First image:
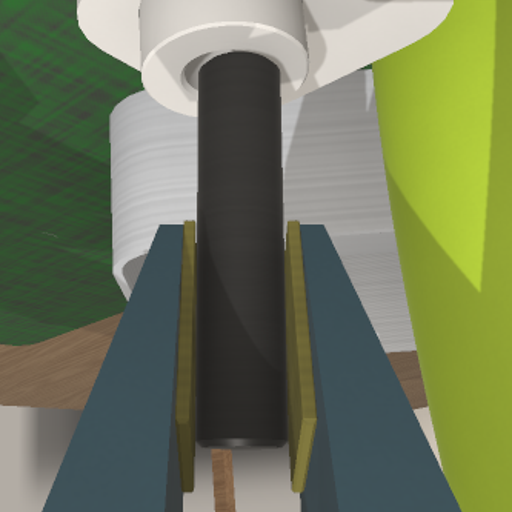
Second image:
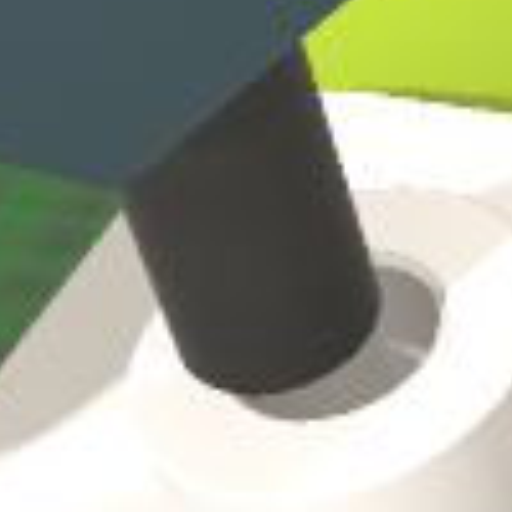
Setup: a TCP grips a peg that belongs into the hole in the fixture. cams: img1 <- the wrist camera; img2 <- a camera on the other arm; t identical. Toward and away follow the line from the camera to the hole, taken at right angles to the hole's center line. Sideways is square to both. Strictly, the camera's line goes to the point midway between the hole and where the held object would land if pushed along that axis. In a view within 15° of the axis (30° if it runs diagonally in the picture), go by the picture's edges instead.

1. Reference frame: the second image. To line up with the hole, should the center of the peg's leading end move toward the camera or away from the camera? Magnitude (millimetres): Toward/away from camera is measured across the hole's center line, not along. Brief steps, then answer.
The second image: tip at (282, 325), hole at (335, 332)
The first image: tip at (239, 70), hole at (225, 76)
Let g be the gap along the axis, d the offset away from the second image's camera, and s the offset to the right in the second image
s ≈ -2.6 mm
In the second image it looks 1.8 mm out along the axis: 0.72 g + 0.69 d + 0.01 s = 1.8
In the first image it looks 2.1 mm across the axis (right is positive): 1.0 d - 0.09 s = 2.1
Solving: g = 0.7 mm, d = 1.9 mm
=> toward, 1.9 mm

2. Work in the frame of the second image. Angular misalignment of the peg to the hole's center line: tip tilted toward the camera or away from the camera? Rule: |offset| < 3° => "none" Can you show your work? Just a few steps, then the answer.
If it were straight, the peg would be seen about 47° from end-on
It's seen about 43° from end-on
Its back end leans 47 - 43 = 4° toward the camera, so its tip points away from the camera
=> away

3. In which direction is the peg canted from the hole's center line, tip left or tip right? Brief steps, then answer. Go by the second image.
Tip at (282, 325)
10 mm back along its center line: (244, 218)
If it were straight, that would be at (229, 216)
The difference has a component of 13.2 px right
At about 17.95 px/mm, that's 13.2 / 17.95 = 0.7 mm
Its back end leans asin(0.7 / 10) = 4° that way, so its tip points left
=> left
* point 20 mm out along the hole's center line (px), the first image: (235, 196)
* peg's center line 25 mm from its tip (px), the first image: (240, 229)
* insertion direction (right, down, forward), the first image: [-0.07, -0.94, 0.33]
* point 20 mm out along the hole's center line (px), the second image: (229, 106)
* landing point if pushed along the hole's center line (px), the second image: (285, 332)
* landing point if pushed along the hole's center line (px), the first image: (238, 66)

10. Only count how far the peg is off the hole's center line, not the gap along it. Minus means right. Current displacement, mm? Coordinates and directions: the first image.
-2.1 mm

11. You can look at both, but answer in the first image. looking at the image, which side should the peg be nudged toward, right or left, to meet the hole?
left

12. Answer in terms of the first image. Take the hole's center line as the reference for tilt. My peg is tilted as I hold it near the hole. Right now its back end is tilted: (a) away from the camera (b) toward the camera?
a
